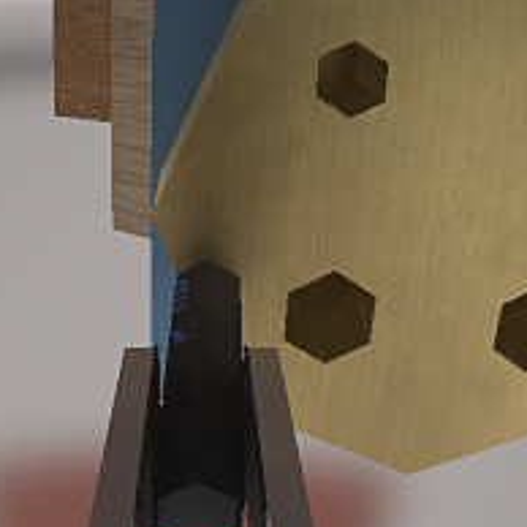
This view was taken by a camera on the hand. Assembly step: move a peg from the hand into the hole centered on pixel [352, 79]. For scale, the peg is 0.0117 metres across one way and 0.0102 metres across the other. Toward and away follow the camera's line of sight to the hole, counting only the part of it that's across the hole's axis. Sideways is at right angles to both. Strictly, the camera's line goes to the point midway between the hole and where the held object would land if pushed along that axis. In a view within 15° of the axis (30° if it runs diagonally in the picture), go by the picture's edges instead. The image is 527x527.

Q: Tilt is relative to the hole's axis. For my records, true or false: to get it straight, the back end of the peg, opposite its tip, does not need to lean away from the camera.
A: True
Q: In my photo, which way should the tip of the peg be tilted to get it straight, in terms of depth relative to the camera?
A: Away from the camera
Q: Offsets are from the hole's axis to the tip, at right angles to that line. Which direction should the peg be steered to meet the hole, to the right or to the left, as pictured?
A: It should be steered to the right.
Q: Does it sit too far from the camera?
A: Yes.
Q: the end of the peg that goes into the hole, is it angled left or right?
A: right
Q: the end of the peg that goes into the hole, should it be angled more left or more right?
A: left
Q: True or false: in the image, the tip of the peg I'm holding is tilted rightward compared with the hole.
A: True
